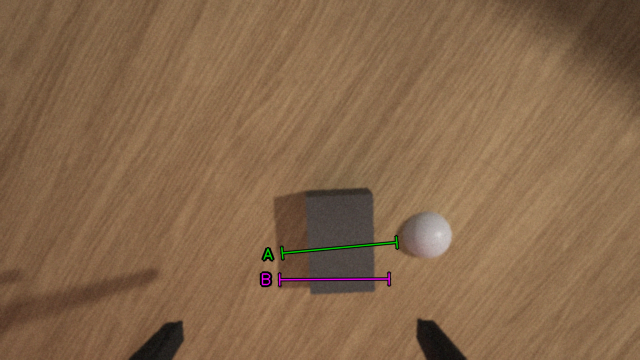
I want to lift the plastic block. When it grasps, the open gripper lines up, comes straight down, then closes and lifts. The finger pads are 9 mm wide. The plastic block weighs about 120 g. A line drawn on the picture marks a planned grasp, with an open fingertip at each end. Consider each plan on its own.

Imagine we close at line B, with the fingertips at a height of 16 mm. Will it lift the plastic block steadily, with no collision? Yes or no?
Yes

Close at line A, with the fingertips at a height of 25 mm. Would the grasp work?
Yes
